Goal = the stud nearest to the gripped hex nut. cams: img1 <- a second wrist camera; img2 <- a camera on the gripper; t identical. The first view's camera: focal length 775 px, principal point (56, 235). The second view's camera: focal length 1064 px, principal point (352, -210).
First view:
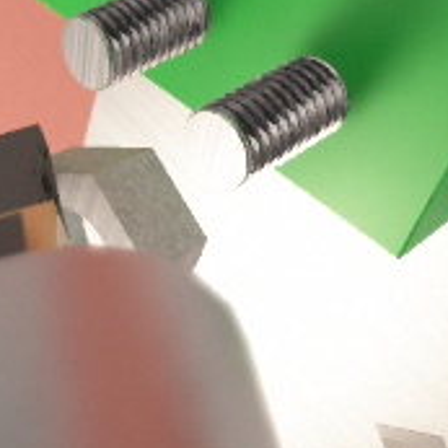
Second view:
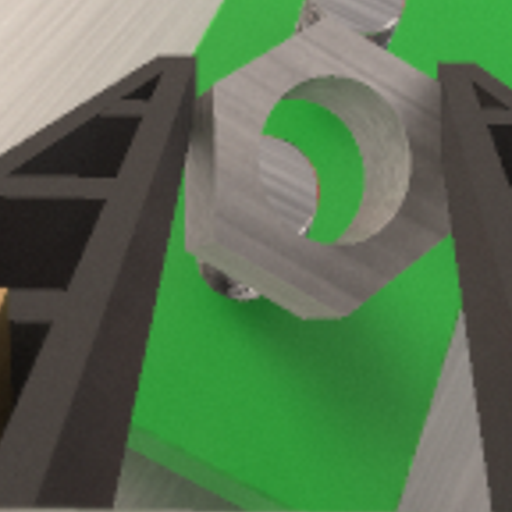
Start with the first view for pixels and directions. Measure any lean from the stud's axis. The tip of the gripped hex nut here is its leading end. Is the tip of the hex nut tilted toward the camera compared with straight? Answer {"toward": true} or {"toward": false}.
{"toward": false}
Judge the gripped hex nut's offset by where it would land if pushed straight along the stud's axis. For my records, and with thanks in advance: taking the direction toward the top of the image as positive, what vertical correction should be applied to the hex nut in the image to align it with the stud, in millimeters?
+3.7 mm
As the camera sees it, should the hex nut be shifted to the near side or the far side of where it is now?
the far side
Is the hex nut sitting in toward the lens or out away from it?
in
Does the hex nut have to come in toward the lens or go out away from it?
out
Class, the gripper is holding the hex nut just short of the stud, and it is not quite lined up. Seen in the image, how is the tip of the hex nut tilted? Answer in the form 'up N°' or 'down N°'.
down 1.8°
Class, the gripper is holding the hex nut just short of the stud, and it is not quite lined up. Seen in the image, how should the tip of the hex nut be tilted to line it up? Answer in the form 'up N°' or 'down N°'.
up 1.8°
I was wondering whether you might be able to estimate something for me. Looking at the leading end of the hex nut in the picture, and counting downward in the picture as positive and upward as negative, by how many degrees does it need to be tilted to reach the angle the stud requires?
-1.8°
